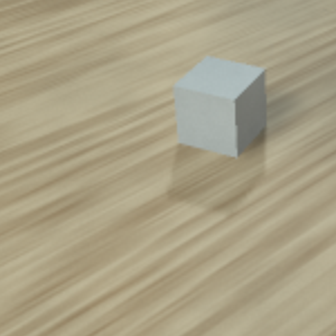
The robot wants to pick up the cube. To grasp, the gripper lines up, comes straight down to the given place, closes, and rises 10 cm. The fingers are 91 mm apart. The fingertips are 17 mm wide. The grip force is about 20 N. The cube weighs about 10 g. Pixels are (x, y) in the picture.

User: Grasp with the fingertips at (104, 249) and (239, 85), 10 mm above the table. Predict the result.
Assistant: It's held firmly, and lifts cleanly.
